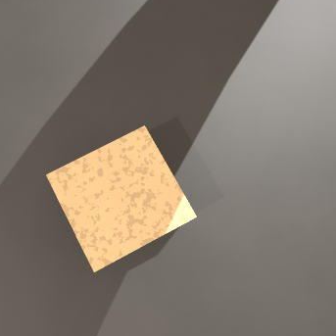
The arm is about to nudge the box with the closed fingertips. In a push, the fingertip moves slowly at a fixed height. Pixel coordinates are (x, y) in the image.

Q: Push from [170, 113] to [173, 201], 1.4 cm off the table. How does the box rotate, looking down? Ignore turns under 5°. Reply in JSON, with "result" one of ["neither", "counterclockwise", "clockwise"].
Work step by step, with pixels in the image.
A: In the image, it goes mostly down.
The center of mass is at [119, 198].
The push's line passes right of the center of mass.
Pushing down, right of the center of mass, turns it clockwise.
Answer: {"result": "clockwise"}
